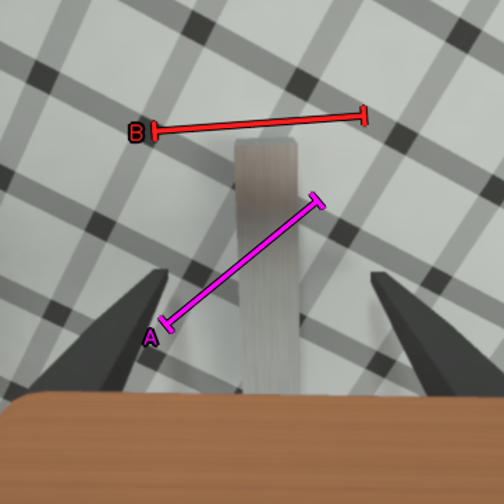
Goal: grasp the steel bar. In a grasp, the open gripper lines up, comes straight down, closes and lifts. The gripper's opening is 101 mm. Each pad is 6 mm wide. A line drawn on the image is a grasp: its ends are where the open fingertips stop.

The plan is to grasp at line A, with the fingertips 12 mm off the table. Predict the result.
It swings in the fingers, since they grip too far from its center of mass.
